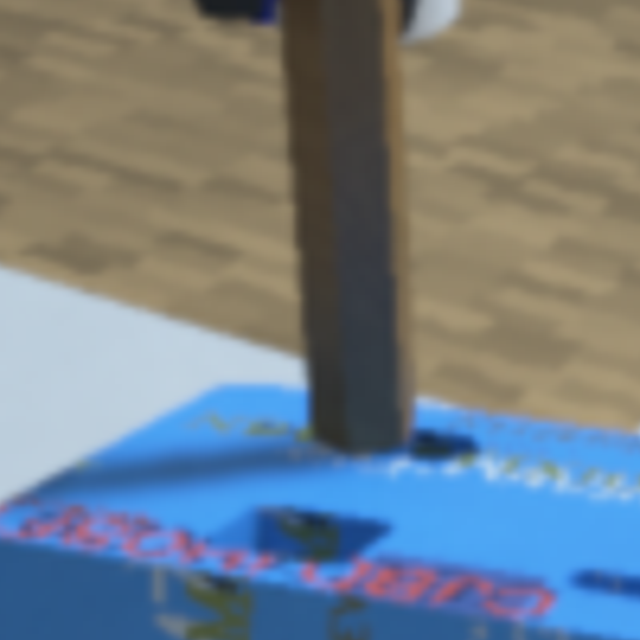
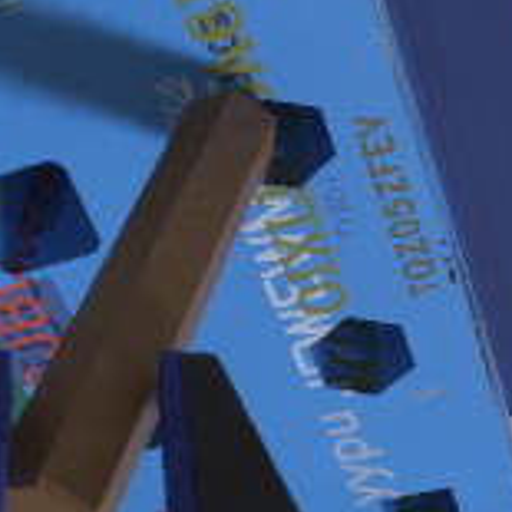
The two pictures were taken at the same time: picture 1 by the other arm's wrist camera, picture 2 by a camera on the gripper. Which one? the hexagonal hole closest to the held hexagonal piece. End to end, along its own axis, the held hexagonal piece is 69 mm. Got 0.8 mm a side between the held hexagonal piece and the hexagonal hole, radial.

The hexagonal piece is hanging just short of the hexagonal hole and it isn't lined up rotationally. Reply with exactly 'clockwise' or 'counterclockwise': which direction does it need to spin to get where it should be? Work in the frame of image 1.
counterclockwise
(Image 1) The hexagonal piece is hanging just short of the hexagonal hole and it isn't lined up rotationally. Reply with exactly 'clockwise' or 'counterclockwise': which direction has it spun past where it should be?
clockwise
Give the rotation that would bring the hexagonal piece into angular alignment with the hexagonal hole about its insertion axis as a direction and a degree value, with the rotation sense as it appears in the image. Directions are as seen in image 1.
anticlockwise 23 deg
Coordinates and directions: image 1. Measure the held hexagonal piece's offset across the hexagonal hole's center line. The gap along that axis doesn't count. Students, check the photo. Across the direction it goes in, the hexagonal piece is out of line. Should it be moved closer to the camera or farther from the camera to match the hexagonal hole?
Farther
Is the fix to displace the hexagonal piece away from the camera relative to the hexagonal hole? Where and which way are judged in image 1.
Yes
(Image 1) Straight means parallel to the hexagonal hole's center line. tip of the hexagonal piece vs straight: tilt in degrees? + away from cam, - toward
+16°
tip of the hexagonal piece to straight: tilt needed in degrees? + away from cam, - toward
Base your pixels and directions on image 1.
-16°
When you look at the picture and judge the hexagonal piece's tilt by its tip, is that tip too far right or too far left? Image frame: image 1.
The tip is too far right.
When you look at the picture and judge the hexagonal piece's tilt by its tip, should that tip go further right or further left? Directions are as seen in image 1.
The tip should go further left.
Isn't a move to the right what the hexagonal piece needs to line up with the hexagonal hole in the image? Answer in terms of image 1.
Yes
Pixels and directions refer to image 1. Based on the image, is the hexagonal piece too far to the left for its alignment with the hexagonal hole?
Yes
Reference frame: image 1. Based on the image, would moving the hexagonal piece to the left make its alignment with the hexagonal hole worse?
Yes
